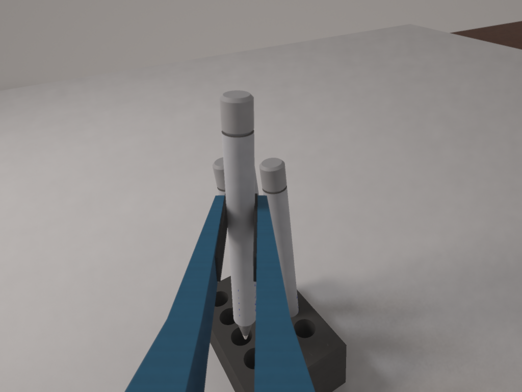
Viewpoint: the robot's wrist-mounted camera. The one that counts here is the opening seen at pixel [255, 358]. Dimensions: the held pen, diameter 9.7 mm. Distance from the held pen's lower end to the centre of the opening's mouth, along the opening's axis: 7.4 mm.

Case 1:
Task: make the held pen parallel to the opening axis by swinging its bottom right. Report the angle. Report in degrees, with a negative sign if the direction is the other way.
7
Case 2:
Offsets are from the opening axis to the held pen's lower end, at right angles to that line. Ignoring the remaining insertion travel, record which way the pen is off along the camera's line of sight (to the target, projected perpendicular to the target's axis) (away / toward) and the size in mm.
Away, 5.7 mm
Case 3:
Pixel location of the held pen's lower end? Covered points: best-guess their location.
x=245, y=338
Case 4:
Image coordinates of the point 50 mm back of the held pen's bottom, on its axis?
x=242, y=254
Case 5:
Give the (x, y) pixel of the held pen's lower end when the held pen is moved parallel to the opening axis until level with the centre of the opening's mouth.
x=248, y=348
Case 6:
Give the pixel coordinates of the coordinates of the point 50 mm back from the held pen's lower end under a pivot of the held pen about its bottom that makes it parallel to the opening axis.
x=226, y=256
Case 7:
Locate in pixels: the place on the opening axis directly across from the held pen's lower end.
x=252, y=348
